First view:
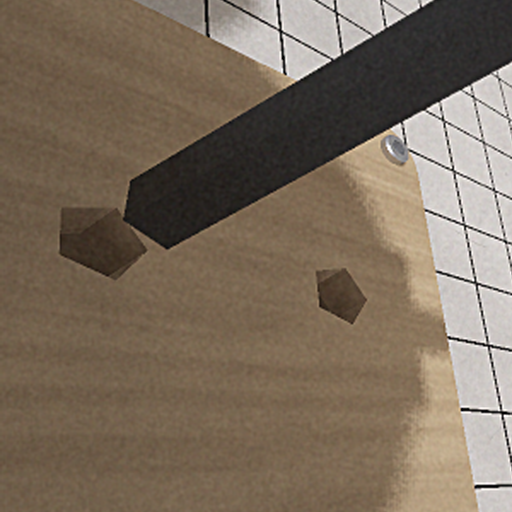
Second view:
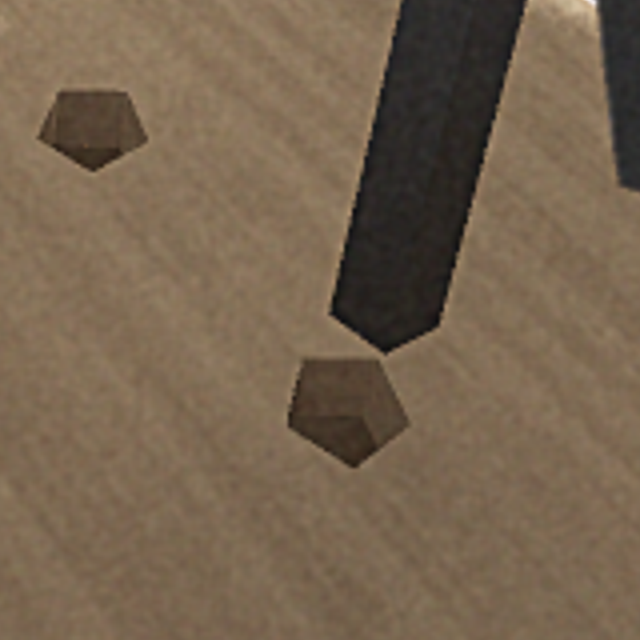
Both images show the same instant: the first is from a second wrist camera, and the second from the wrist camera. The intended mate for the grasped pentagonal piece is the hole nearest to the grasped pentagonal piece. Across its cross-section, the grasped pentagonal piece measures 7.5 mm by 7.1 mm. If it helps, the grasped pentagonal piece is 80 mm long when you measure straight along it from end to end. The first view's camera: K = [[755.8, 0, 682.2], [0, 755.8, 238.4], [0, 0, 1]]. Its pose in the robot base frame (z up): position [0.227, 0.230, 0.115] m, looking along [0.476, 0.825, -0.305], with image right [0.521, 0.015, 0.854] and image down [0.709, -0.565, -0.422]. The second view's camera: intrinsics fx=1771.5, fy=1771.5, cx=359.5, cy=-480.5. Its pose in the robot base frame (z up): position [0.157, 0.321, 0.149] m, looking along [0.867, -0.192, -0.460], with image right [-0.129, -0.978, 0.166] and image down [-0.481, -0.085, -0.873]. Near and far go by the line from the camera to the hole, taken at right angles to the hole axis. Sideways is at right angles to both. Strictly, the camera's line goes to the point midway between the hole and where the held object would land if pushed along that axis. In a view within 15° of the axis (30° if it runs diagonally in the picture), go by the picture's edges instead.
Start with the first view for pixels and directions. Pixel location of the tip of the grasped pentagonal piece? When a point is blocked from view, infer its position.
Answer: (157, 214)
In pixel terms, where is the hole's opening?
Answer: (101, 239)
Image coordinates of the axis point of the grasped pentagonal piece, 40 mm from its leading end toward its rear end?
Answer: (481, 30)
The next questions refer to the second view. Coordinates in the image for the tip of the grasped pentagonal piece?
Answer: (382, 309)
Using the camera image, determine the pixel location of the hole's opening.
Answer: (346, 406)
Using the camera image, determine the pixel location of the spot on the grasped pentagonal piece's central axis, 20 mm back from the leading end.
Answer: (439, 80)
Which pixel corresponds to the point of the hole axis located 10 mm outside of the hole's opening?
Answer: (370, 309)
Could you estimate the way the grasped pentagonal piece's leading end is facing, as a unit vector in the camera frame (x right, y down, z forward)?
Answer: [-0.17, 0.90, 0.41]
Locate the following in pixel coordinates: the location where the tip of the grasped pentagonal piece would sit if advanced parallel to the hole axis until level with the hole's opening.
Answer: (360, 394)
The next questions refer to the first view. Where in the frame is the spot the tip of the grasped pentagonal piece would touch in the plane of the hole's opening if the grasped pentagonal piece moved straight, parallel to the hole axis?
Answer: (101, 251)
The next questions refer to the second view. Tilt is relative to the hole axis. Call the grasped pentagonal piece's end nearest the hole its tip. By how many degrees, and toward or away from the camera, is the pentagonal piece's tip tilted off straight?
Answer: 3 degrees, toward the camera.
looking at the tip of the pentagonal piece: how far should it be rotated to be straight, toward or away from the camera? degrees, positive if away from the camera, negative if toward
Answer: +3°
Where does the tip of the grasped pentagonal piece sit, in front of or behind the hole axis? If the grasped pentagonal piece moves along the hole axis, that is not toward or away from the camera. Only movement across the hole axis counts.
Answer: Behind
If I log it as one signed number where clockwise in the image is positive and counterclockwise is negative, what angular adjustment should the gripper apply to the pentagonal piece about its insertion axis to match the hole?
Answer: -7°
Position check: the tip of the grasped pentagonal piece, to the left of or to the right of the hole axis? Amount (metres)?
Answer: Right, 0.0007 m
